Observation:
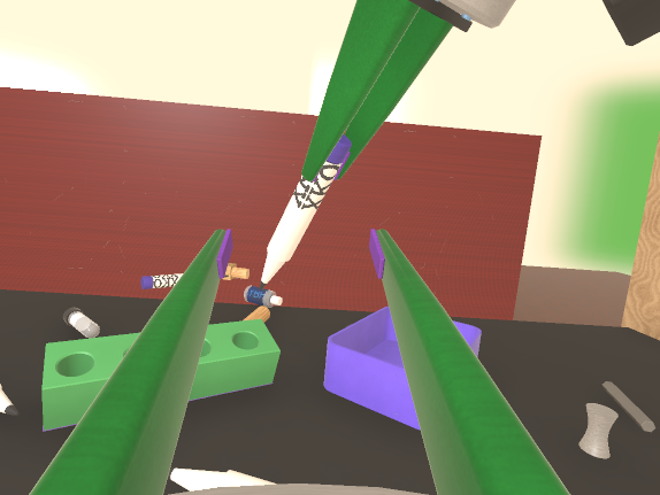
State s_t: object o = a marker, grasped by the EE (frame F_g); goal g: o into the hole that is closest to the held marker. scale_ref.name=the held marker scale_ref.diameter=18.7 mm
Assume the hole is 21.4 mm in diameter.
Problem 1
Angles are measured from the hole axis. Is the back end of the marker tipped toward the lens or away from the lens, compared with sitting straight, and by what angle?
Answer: Toward the lens, 12.0°

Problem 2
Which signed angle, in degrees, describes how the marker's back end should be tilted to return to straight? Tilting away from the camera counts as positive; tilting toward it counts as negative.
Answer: +12.0°

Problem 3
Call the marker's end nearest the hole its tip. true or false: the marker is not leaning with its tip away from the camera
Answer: false

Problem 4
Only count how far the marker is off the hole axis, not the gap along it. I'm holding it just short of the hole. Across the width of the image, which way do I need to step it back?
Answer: To the left.

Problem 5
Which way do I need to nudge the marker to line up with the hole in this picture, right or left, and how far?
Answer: Left, 2.7 mm

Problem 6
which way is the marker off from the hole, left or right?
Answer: right

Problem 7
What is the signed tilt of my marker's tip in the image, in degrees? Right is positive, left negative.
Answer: -10.8°

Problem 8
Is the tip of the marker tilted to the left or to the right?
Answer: The tip is tilted to the left.

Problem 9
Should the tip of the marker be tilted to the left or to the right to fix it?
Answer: The tip should be tilted to the right.

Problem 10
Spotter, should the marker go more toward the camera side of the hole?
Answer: Yes
